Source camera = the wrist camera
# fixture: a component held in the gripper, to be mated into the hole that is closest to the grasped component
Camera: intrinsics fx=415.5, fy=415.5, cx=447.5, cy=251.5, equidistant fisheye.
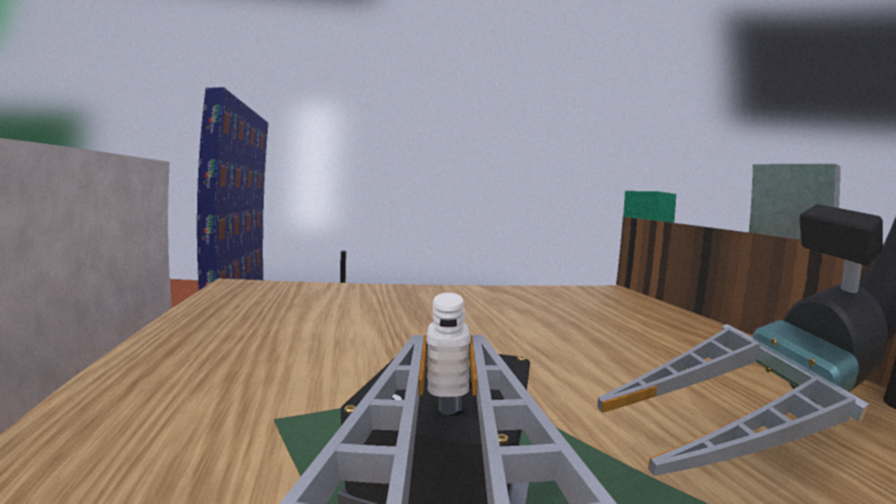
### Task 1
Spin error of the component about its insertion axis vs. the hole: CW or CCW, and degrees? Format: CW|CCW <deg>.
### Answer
CCW 15
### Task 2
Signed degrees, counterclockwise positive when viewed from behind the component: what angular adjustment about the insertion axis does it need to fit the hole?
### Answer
-15
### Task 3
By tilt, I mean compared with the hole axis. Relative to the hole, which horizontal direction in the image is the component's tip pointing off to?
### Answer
Right
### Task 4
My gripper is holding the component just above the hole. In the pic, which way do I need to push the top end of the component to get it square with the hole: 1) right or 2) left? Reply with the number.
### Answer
1
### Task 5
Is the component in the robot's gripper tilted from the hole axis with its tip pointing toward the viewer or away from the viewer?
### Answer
away
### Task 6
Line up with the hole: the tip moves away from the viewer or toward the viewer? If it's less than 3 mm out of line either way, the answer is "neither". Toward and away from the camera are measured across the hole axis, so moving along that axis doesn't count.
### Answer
neither
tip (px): (448, 409)
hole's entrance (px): (451, 410)
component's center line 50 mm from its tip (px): (448, 302)
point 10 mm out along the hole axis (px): (453, 390)
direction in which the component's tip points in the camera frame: [0.00, 0.97, 0.23]
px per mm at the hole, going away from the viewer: 1.1
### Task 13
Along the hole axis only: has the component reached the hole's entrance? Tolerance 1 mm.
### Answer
yes
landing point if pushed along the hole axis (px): (448, 410)
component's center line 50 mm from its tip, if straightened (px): (455, 298)
